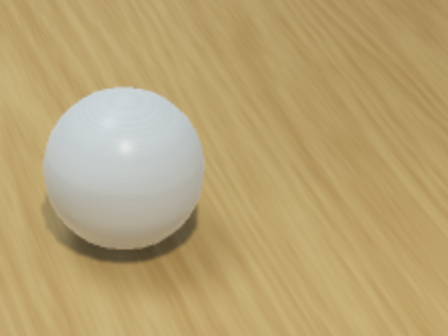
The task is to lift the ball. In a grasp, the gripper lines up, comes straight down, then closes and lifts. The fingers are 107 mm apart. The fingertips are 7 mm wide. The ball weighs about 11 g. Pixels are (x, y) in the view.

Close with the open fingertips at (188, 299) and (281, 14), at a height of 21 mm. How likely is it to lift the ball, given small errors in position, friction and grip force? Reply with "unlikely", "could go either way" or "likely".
unlikely
